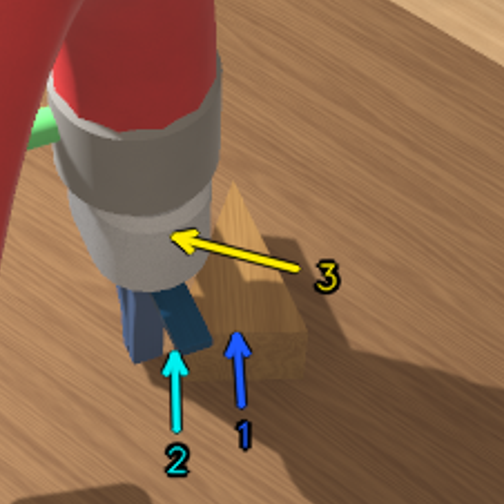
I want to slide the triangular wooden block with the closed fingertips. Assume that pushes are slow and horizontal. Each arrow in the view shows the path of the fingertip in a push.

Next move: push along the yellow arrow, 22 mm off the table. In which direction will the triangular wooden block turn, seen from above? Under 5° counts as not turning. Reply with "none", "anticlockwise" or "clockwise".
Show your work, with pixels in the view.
The push goes from (296, 268) to (175, 237).
In the view, it goes mostly left.
The center of mass is at (237, 304).
The push's line passes above the center of mass.
Pushing left, above the center of mass, turns it counterclockwise.
Answer: anticlockwise
